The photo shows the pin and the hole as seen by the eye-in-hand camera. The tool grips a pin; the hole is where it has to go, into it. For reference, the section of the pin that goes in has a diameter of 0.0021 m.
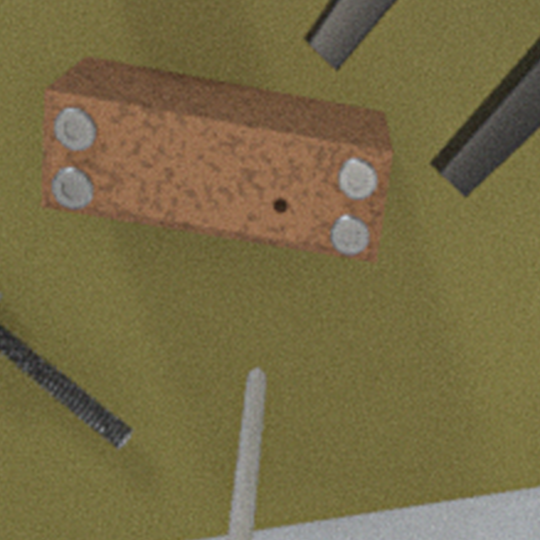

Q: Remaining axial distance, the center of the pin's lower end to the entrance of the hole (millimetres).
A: Hard to tell when looking along the axis: roughly 72 to 97 mm. A side view would settle it.

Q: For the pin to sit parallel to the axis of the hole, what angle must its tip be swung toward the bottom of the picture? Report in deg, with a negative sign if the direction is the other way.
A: 1.3

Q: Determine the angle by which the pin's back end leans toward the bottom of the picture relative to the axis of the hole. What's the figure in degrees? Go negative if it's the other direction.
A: 1.3
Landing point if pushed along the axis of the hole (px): [282, 204]
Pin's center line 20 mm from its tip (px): [250, 436]

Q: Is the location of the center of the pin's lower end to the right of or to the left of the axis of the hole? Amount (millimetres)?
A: 0 mm
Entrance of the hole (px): [280, 206]
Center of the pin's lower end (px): [258, 368]
